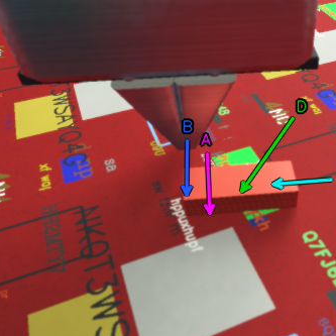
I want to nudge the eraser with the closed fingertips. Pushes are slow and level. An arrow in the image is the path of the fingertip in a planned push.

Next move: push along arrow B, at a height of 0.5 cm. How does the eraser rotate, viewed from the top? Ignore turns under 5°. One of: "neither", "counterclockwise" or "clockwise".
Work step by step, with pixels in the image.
The push goes from [187, 140] to [186, 194].
In the image, it goes mostly down.
The center of mass is at [240, 187].
The push's line passes left of the center of mass.
Pushing down, left of the center of mass, turns it counterclockwise.
Answer: counterclockwise
